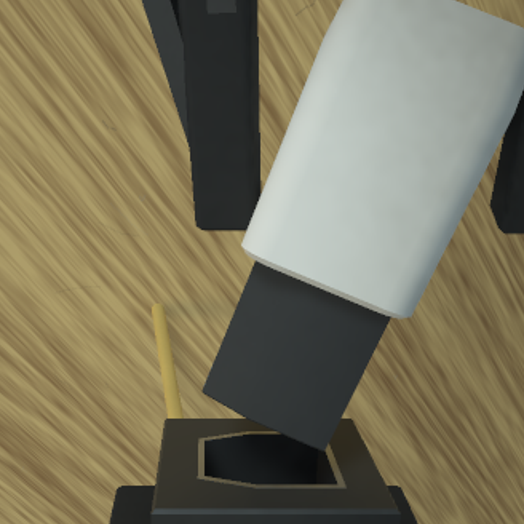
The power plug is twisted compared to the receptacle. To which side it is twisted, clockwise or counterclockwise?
Clockwise

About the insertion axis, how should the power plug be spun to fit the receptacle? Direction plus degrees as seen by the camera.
CCW 9.9°

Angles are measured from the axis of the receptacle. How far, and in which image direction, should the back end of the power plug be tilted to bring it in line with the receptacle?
20.9° to the left

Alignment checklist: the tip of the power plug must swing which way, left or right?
right

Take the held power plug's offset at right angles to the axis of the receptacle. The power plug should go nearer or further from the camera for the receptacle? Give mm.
Further, 1.4 mm.

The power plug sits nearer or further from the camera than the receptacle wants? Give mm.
Nearer, 1.4 mm.

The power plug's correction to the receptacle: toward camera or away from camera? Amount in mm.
Away from camera, 1.4 mm.
